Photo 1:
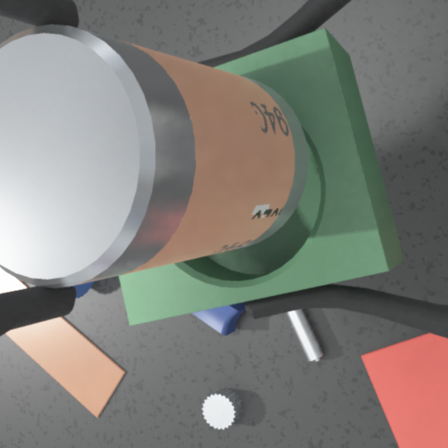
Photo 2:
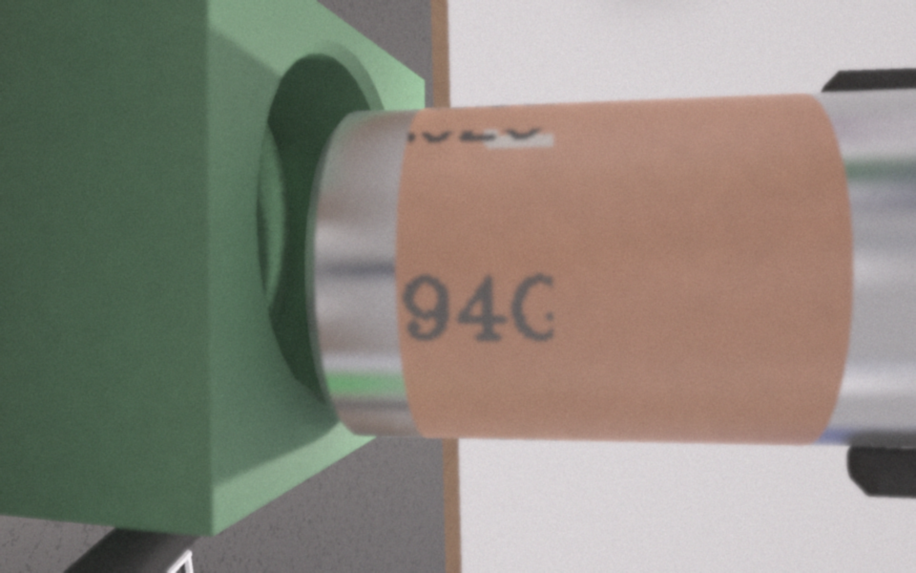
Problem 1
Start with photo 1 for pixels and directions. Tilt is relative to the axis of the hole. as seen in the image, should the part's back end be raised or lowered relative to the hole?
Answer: it should be raised.
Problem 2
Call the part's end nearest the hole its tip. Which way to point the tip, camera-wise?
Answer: Away from the camera.
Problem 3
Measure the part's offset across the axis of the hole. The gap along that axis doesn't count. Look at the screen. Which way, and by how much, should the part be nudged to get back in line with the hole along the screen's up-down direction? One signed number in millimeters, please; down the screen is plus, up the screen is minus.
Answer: +8.5 mm
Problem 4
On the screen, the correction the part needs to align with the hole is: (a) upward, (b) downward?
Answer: (b) downward
